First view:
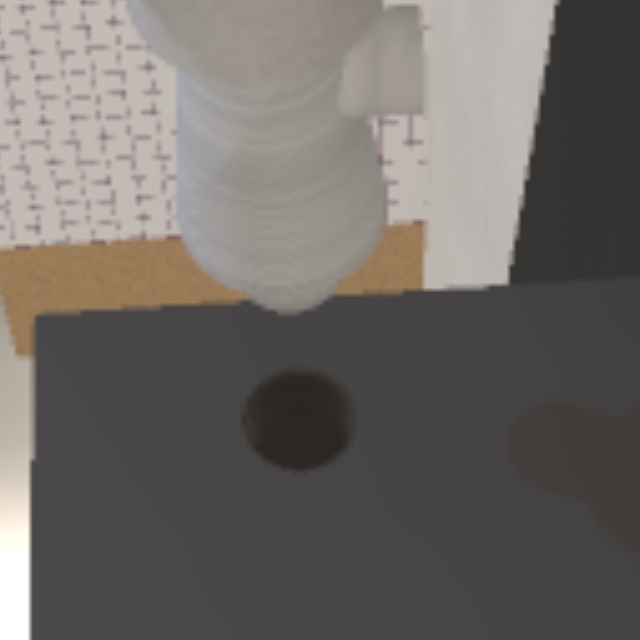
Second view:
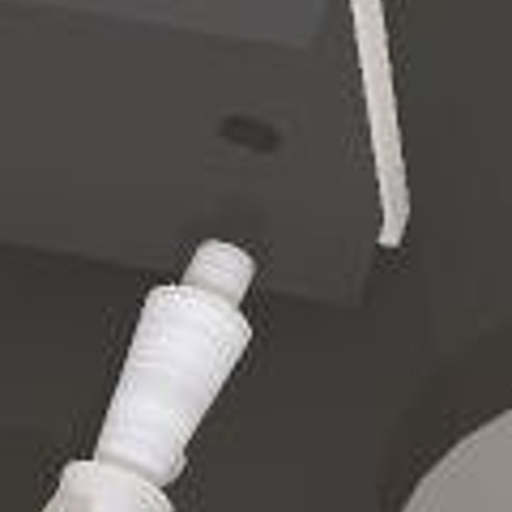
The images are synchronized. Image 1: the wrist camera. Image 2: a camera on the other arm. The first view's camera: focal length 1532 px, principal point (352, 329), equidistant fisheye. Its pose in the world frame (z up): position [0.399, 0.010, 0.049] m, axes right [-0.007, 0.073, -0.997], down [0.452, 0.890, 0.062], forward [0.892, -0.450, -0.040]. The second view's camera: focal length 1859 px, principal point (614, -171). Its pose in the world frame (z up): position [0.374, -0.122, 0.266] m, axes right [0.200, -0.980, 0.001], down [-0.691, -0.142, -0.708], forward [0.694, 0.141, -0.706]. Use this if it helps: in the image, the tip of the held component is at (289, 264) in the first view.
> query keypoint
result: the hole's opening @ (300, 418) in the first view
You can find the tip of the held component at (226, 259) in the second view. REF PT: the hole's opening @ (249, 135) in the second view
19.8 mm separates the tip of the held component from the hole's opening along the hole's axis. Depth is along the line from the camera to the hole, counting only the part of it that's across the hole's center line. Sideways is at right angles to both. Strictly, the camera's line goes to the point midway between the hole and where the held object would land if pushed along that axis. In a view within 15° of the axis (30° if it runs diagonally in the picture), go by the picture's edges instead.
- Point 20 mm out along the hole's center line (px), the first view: (293, 308)
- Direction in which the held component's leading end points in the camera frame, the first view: [0.02, 0.41, 0.91]
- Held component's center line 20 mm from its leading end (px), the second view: (165, 389)
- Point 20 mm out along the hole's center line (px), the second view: (199, 255)
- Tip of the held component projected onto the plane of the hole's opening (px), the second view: (274, 140)
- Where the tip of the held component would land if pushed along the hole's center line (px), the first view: (296, 378)
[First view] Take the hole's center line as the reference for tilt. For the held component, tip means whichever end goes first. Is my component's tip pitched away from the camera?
Yes.
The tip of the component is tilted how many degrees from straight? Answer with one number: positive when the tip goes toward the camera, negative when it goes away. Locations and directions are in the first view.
-2°
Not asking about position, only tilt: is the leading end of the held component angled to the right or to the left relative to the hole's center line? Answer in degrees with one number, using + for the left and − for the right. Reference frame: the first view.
-2
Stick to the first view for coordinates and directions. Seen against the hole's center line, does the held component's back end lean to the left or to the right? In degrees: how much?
Left, 2°
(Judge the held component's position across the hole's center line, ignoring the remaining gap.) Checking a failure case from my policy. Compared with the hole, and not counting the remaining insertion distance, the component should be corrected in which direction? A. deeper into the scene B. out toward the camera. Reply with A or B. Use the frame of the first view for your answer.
B
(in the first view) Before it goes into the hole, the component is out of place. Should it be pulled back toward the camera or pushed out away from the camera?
Pulled back
